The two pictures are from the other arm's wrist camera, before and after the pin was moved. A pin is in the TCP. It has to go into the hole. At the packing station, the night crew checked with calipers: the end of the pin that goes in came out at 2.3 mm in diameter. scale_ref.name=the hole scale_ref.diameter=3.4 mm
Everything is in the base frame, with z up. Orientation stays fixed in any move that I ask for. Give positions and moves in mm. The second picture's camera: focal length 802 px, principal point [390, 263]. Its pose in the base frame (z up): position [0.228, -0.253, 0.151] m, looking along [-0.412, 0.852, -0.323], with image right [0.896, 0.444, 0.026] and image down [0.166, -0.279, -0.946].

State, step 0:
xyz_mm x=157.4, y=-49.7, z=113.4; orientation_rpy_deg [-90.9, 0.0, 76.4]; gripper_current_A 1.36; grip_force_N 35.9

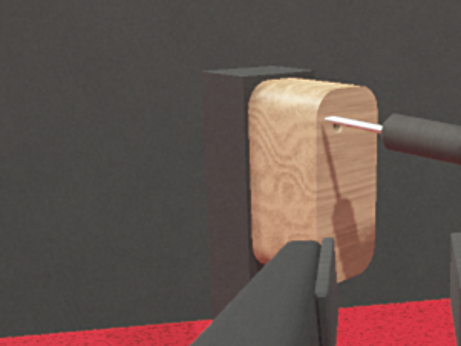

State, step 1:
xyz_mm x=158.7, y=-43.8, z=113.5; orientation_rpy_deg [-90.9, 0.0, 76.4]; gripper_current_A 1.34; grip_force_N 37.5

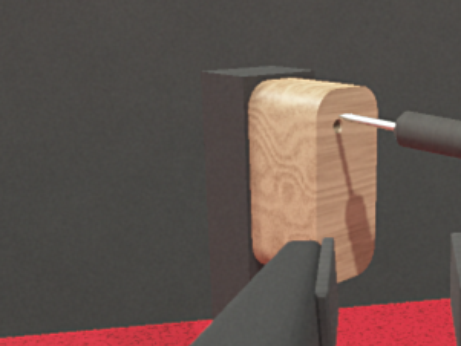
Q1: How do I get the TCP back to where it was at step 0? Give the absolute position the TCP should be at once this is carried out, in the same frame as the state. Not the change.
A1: x=157.4, y=-49.7, z=113.4

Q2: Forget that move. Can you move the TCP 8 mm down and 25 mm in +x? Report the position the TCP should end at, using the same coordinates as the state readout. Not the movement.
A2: x=183.7, y=-43.8, z=105.5
